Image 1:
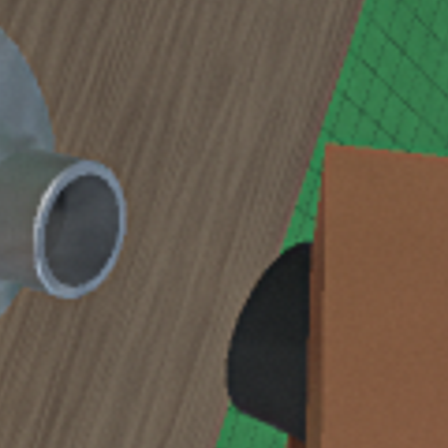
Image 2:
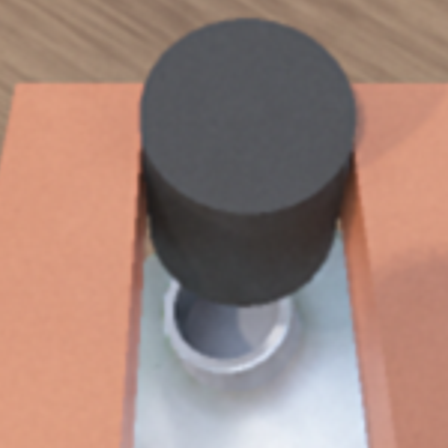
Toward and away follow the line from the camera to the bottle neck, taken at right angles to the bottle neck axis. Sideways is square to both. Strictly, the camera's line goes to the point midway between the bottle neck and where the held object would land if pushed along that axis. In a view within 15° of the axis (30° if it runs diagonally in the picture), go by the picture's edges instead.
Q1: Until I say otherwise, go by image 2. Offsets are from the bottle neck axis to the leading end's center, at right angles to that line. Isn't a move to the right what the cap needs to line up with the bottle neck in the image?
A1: No

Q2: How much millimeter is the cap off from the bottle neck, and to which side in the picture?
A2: 6.0 mm to the right

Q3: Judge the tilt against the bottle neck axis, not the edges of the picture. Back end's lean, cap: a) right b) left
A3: a

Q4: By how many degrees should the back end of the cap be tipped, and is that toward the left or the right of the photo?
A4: 9.0°, toward the left.
